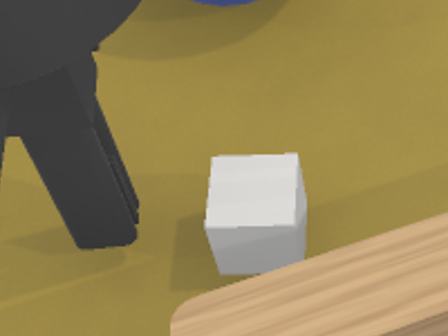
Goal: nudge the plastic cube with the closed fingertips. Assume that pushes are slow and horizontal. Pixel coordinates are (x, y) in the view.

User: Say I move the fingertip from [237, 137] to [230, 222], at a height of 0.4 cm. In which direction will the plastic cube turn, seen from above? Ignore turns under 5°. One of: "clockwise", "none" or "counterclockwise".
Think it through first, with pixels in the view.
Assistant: In the view, it goes mostly down.
The center of mass is at [258, 214]. Projected to the push's height, it's at [262, 229].
The push's line passes left of the center of mass.
Pushing down, left of the center of mass, turns it counterclockwise.
Answer: counterclockwise
